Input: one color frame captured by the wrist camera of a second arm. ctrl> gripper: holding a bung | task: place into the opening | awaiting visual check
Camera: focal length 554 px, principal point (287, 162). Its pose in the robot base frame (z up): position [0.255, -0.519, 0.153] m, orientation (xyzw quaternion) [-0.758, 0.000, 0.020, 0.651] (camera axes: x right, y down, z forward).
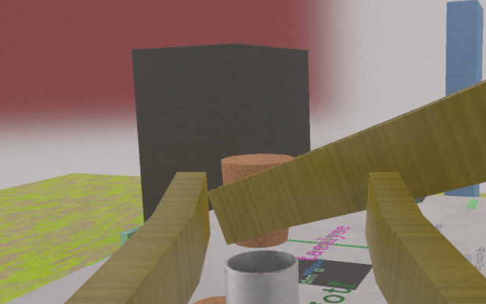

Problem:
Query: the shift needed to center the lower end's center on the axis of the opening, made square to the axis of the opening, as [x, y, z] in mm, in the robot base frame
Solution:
[0.0, 0.0, 0.0]
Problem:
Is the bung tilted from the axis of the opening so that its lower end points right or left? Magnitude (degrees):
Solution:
left, 0.4 degrees
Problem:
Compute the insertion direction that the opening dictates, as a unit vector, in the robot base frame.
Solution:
[0.00, 0.00, -1.00]
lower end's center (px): (260, 239)
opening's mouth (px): (261, 261)
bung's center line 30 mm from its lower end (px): (258, 170)
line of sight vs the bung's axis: 73.3 degrees
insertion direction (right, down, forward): [0.03, 0.99, 0.15]
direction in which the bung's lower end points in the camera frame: [0.02, 0.99, 0.15]
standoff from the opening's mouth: 9.6 mm
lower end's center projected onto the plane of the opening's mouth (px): (261, 261)
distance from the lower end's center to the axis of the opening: 0.0 mm
